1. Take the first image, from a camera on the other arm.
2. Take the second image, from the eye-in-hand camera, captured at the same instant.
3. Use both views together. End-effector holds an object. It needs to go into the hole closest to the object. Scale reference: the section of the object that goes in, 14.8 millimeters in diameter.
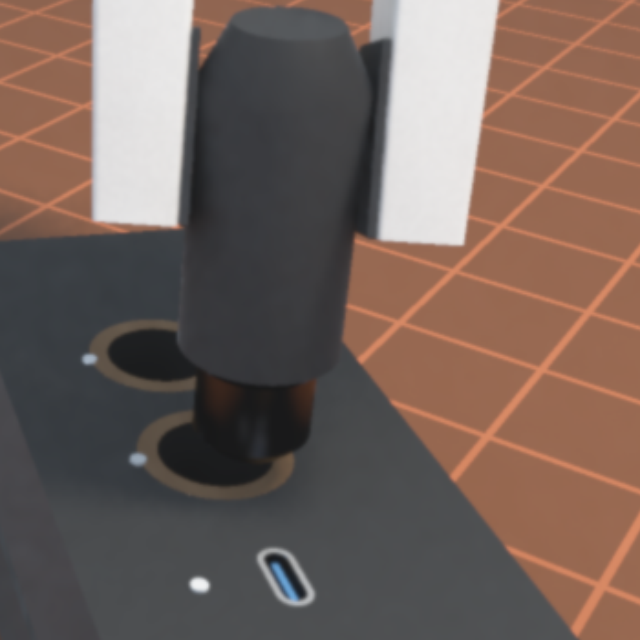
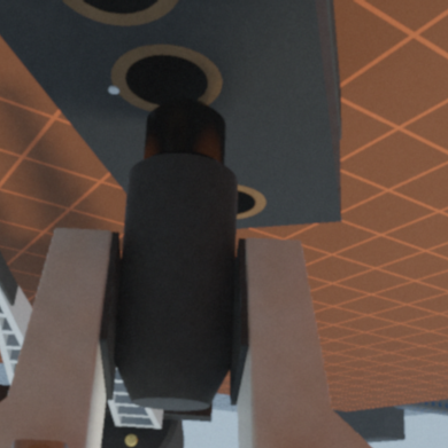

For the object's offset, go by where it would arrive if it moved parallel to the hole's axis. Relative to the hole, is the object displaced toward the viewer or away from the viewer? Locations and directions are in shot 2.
Away from the viewer

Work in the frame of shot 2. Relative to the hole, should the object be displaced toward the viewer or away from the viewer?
Toward the viewer

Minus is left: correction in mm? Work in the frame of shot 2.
-4.0 mm

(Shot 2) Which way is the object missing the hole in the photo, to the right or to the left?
It's missing it to the right.
